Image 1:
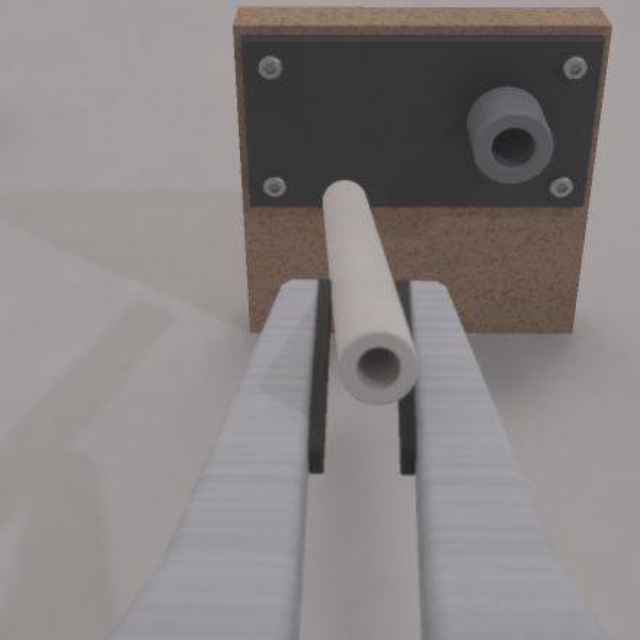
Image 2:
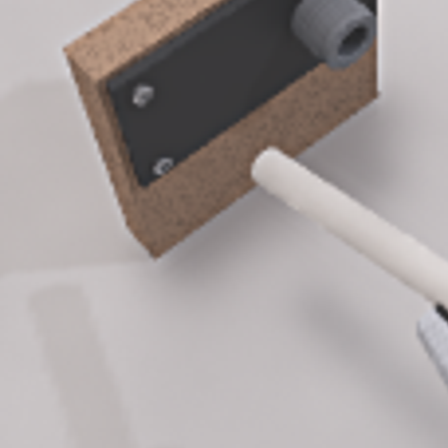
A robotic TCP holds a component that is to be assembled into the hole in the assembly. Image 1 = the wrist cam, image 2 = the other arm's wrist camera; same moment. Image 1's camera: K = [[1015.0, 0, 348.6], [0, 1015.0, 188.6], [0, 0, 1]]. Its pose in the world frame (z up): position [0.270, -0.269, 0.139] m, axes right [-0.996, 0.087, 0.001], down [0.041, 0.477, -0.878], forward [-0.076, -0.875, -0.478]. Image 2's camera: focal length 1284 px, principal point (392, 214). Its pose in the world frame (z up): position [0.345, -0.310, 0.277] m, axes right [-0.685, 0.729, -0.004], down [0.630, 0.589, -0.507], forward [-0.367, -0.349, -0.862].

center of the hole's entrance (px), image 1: (513, 149)
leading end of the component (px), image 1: (344, 202)
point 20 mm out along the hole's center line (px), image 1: (530, 201)
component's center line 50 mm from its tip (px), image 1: (359, 274)
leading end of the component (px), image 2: (267, 166)
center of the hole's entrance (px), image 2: (353, 43)
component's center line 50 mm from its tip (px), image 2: (427, 274)
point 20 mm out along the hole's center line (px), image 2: (415, 99)
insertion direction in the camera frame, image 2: [-0.67, -0.64, 0.38]
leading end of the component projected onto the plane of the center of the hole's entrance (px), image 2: (243, 141)
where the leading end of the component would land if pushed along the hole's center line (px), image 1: (344, 180)

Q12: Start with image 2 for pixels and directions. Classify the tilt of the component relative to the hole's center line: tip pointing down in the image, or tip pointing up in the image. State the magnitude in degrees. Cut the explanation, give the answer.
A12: down, 9 degrees

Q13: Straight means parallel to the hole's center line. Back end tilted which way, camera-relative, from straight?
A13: Toward the camera.

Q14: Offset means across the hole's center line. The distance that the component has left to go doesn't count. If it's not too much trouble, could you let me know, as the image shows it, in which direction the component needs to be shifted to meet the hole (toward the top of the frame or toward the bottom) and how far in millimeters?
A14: Toward the top of the frame, 31.9 mm

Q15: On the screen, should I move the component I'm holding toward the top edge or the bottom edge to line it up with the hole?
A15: top

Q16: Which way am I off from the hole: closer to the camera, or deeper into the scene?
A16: Closer to the camera.

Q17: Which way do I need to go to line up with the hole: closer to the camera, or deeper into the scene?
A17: Deeper into the scene.

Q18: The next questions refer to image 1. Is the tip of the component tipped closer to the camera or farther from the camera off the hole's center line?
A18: farther

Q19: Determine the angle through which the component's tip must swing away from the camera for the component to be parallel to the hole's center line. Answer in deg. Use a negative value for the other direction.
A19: -17
